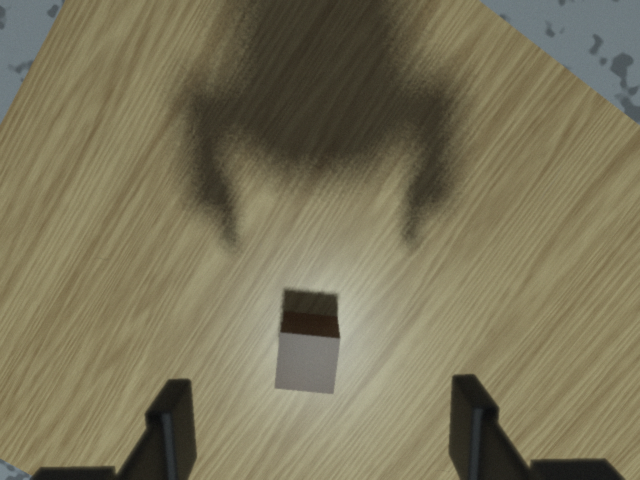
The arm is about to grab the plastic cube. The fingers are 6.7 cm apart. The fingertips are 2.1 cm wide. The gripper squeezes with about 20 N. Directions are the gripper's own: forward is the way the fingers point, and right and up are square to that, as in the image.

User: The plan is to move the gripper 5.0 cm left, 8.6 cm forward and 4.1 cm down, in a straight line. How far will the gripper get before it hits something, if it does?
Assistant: About 7.5 cm

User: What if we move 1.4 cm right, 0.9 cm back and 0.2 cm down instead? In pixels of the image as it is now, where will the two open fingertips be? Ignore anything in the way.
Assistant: (242, 448) and (517, 444)

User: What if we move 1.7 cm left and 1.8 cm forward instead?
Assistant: (157, 384) and (377, 381)

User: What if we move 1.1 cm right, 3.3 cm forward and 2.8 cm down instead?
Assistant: (258, 433) and (448, 430)

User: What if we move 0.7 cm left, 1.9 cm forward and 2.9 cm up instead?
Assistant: (183, 291) and (410, 288)

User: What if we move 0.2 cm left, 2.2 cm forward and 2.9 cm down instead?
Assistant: (215, 457) and (419, 454)

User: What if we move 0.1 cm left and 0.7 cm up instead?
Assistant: (187, 394) and (445, 390)

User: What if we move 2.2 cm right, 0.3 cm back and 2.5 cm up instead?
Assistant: (272, 331) and (545, 327)
